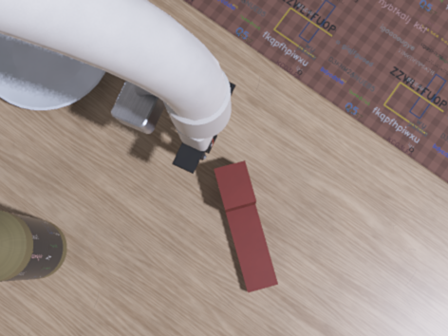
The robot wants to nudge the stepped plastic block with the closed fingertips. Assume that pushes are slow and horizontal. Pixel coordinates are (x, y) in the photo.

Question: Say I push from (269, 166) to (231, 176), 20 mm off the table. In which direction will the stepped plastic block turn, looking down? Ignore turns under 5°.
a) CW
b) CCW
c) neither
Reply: b
